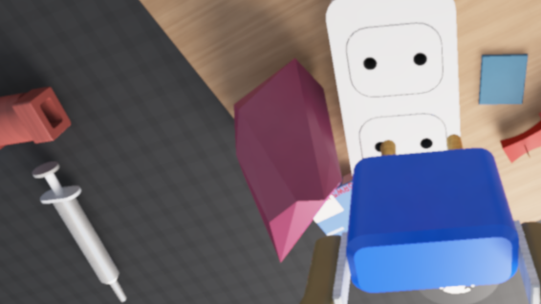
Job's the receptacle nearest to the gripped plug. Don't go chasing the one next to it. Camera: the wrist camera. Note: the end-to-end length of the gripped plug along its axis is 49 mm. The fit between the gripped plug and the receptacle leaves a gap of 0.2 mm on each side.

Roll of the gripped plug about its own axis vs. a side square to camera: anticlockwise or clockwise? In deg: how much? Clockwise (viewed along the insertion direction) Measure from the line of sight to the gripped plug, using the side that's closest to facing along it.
Clockwise, 1.0 deg
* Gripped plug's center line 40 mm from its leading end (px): (430,238)
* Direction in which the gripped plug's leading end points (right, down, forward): [0.00, -0.53, 0.84]
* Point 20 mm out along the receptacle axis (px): (394,84)
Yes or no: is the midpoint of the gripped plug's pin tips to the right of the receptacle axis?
Yes
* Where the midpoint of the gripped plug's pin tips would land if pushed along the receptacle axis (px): (415,68)
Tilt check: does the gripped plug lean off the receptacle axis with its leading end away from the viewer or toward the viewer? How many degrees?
Toward, 1.3 deg
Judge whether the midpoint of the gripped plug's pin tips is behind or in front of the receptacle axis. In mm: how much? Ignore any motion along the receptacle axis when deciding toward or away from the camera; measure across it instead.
Behind, 3.1 mm
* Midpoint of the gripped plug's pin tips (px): (420,142)
